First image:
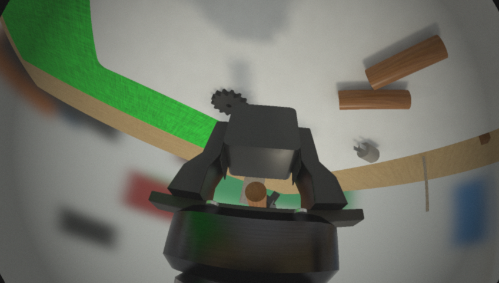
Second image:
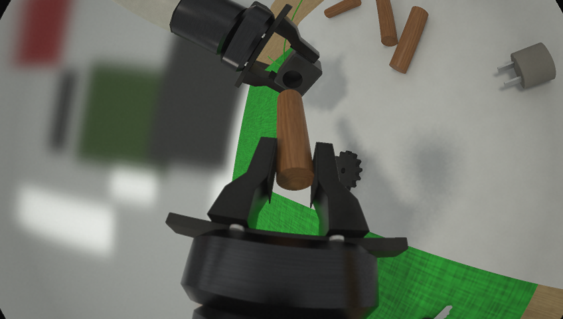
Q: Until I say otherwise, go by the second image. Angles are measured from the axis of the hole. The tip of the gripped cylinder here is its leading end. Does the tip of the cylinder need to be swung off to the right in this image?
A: Yes.
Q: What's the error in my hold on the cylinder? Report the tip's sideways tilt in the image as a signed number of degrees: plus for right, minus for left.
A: -7.3°
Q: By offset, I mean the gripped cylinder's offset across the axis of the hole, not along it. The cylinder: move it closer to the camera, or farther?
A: Farther
